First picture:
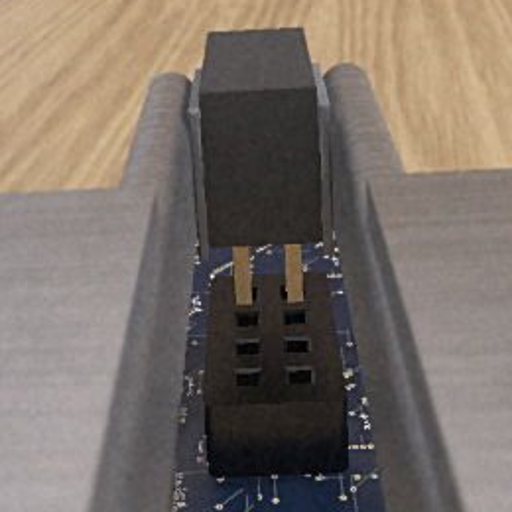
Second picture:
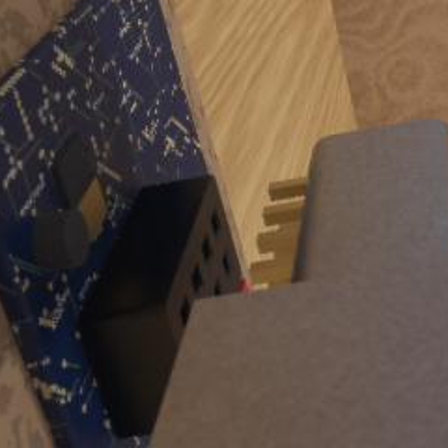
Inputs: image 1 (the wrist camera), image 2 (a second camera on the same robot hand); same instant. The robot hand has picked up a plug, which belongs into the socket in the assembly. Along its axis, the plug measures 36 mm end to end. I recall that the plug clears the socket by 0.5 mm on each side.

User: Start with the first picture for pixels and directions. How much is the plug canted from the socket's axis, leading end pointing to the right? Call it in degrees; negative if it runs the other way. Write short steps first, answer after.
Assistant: Leading end at [267, 261]
30 mm back along its center line: [258, 93]
If it were straight, that would be at [258, 93]
The difference has a component of 0.6 px to the left
At about 6.21 px/mm, that's 0.6 / 6.21 = 0.1 mm
Its back end leans asin(0.1 / 30) = 0° that way
Final answer: 0

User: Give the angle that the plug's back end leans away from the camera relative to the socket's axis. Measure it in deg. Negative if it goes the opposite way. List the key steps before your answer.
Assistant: If it were straight, the plug would be seen about 61° from end-on
It's seen about 62° from end-on
Its back end leans 62 - 61 = 1° further from the camera, so its leading end points nearer to the camera
Final answer: 1

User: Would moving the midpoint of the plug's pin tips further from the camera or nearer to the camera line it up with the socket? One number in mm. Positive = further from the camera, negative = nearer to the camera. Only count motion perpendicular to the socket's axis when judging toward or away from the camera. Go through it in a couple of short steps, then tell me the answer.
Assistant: The first picture: leading end at [267, 261], socket at [271, 331]
The second picture: leading end at [267, 250], socket at [208, 287]
Let g be the gap along the axis, d the offset away from the first picture's camera, and s the offset to the right in the first picture
s ≈ 0.0 mm
In the first picture it looks 11.3 mm out along the axis: 0.84 g + 0.54 d = 11.3
In the second picture it looks -4.3 mm across the axis (down is positive): -0.56 d + 0.83 s = -4.3
Solving: g = 8.5 mm, d = 7.7 mm
Final answer: -7.7
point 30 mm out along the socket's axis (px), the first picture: [262, 161]
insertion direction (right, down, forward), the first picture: [0.06, 0.96, 0.26]
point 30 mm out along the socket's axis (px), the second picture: [396, 255]
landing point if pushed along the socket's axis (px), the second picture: [217, 259]
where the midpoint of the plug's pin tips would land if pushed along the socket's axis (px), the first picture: [270, 306]
